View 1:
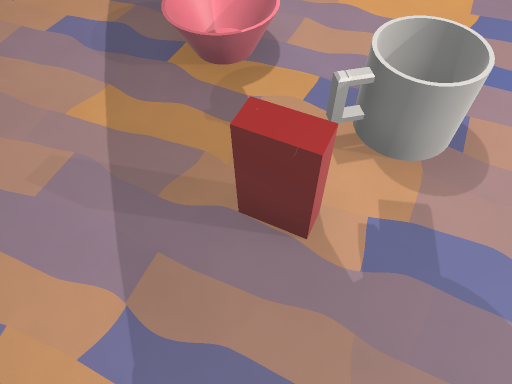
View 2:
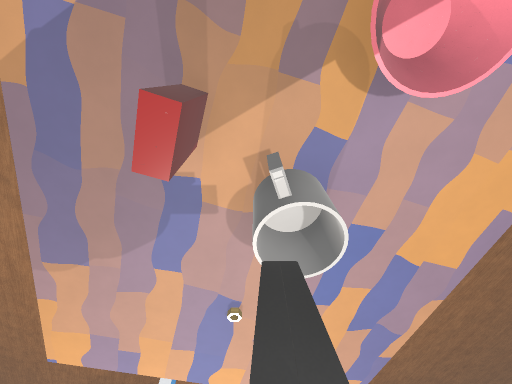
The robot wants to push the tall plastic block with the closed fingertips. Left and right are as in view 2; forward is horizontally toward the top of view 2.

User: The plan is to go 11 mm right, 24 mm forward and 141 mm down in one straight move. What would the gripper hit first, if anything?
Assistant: Nothing
